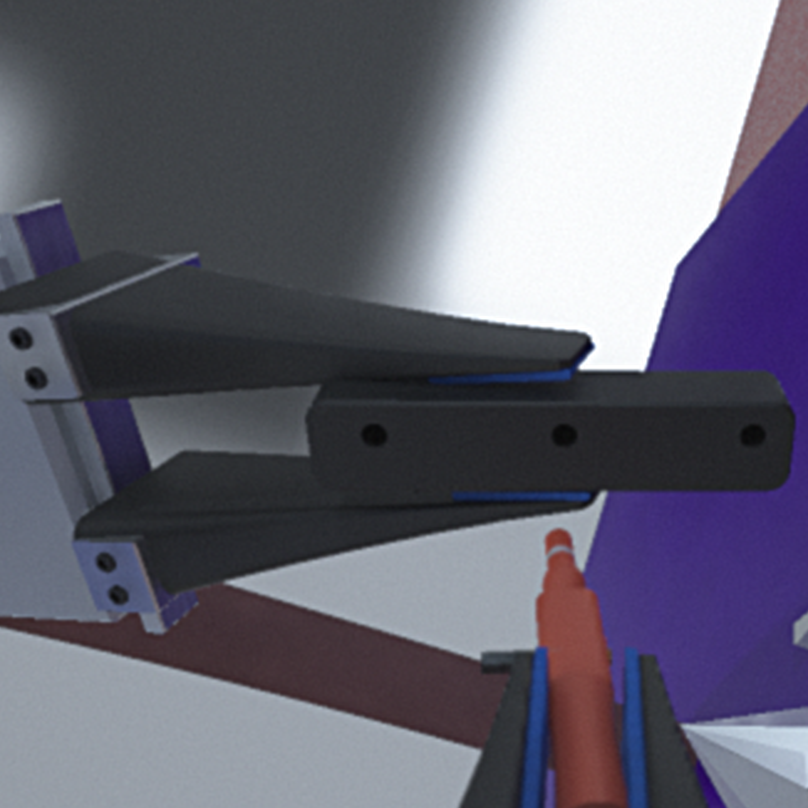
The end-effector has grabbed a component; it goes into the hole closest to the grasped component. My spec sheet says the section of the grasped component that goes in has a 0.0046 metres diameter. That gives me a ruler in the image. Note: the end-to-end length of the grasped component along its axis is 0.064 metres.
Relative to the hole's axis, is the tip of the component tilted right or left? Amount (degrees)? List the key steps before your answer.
Tip at (558, 539)
50 mm back along its center line: (584, 747)
If it were straight, that would be at (556, 751)
The difference has a component of 28.4 px right
At about 8.28 px/mm, that's 28.4 / 8.28 = 3.4 mm
Its rear end leans asin(3.4 / 50) = 4° that way, so its tip points left
Answer: left, 4°
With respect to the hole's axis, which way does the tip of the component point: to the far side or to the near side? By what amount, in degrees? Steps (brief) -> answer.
Tip at (558, 539)
50 mm back along its center line: (584, 747)
If it were straight, that would be at (556, 751)
The difference has a component of 2.9 px to the near side
At about 6.39 px/mm, that's 2.9 / 6.39 = 0.5 mm
Its rear end leans asin(0.5 / 50) = 1° that way, so its tip points to the far side
Answer: far side, 1°
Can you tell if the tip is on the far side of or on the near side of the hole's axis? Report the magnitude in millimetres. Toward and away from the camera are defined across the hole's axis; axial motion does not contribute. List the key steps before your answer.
Tip at (558, 539), hole at (564, 435)
Gap along the axis ≈ 22.0 mm
Pushed straight in, it lands at (558, 478)
Its miss has a component of 42.8 px to the far side
Scale that way ≈ 4.95 px/mm
Offset = 42.8 / 4.95 = 8.6 mm
Answer: far side, 8.6 mm
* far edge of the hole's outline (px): (564, 447)
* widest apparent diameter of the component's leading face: 28 px
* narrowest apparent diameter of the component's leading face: 24 px
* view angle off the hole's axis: 25°
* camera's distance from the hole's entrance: 18.5 cm
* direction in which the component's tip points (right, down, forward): [-0.09, -0.44, 0.89]
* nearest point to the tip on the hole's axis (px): (564, 493)
